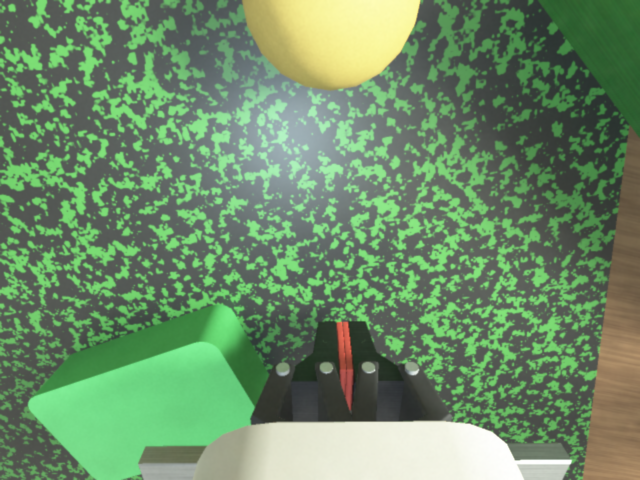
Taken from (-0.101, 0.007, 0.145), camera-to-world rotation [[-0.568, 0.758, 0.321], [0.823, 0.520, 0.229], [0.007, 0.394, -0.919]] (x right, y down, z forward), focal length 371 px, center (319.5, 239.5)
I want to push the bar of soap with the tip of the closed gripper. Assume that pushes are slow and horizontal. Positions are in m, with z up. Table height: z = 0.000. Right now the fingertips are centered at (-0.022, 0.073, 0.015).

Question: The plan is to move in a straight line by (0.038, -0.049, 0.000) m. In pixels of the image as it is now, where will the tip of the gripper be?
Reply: (198, 348)

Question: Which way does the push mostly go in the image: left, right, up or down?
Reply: left

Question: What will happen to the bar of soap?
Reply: It slides, and turns counterclockwise by about 15° (seen from above).

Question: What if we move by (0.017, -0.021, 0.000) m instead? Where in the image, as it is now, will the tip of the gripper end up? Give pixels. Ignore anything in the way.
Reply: (280, 344)

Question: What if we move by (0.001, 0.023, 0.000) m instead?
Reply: (381, 365)
